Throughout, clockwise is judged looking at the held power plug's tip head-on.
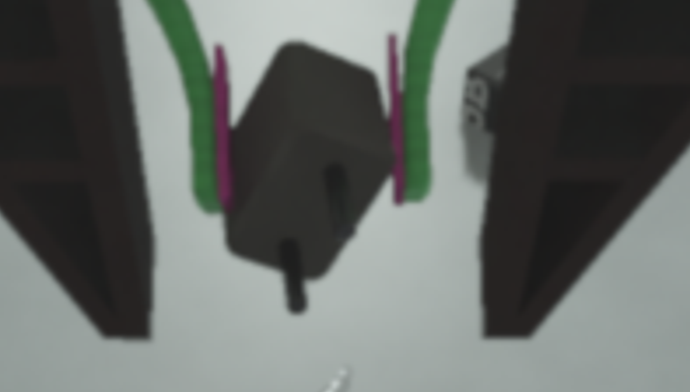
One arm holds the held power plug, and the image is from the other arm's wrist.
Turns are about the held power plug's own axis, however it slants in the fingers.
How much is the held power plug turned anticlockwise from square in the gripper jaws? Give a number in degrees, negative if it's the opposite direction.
-31

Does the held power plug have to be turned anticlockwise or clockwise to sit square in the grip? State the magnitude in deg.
anticlockwise, 31°
